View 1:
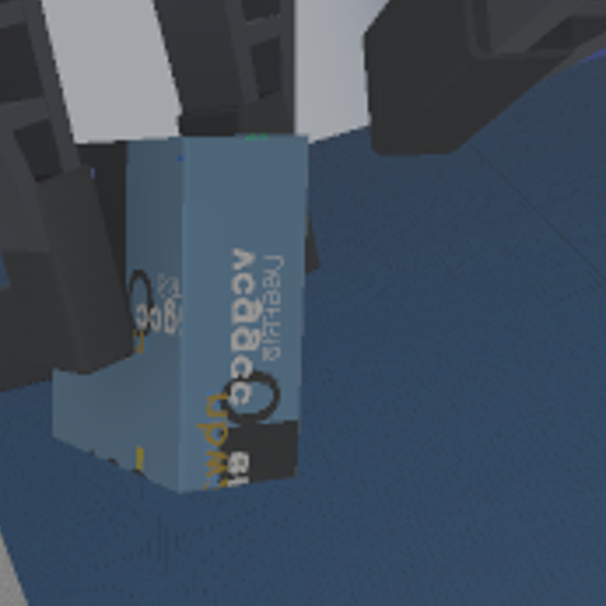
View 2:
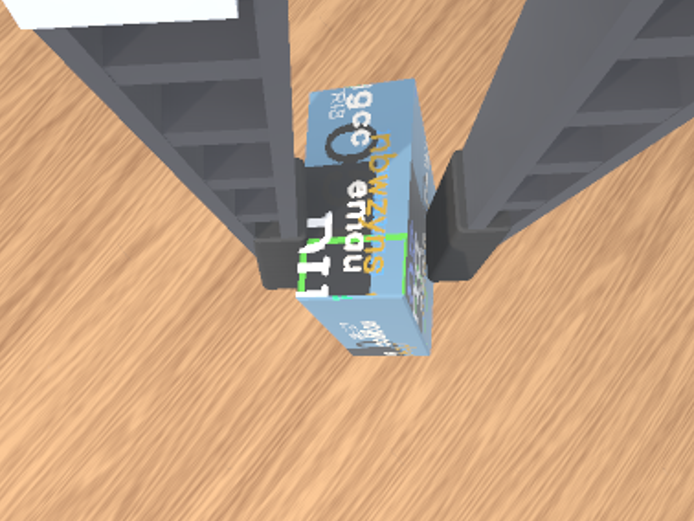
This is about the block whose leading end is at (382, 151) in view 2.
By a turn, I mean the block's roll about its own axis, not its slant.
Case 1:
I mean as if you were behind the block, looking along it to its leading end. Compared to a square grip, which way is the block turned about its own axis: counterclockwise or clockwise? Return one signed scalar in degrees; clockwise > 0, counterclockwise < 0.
-16
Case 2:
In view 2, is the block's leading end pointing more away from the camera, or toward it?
Away
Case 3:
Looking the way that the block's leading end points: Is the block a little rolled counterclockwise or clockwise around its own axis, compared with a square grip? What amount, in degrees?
16 deg counterclockwise
